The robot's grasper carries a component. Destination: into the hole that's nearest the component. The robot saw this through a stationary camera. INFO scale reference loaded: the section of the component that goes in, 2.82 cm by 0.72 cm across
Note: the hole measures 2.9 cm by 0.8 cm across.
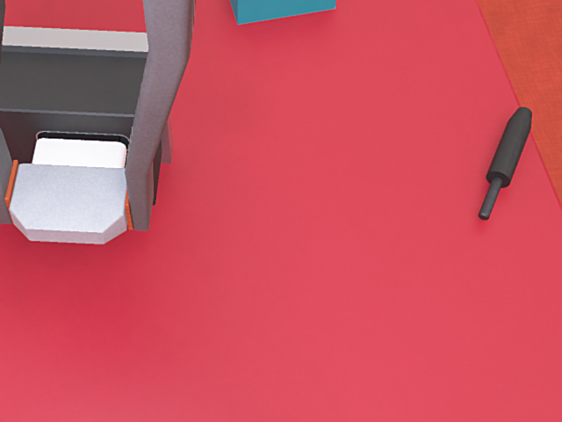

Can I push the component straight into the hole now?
Yes. It's lined up and straight, so slide it straight in.
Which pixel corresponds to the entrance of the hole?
(83, 141)
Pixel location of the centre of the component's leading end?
(81, 146)
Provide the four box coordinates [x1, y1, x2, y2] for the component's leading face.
[37, 138, 126, 155]
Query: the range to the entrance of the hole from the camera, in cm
33.4 cm
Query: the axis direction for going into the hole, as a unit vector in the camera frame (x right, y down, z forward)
[0.04, -0.83, 0.55]
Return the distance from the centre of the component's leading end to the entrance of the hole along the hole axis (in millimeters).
2.2
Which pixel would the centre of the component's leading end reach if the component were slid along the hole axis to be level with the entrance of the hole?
(82, 141)
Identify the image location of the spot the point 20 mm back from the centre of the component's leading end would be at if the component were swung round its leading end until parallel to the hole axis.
(72, 199)
